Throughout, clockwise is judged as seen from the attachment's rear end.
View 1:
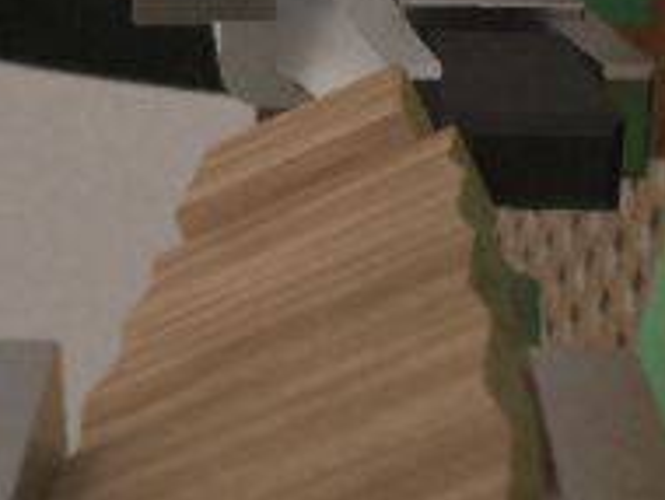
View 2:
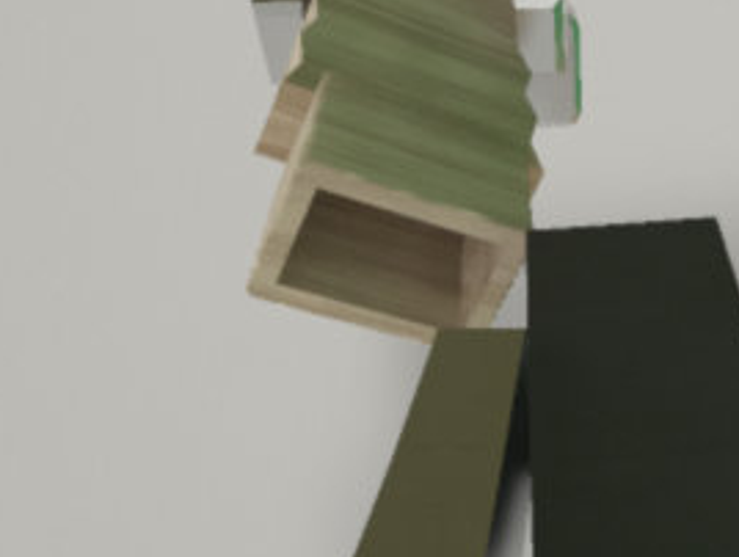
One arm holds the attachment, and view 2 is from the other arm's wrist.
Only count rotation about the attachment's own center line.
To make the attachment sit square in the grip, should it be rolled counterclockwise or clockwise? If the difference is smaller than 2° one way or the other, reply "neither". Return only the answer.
clockwise
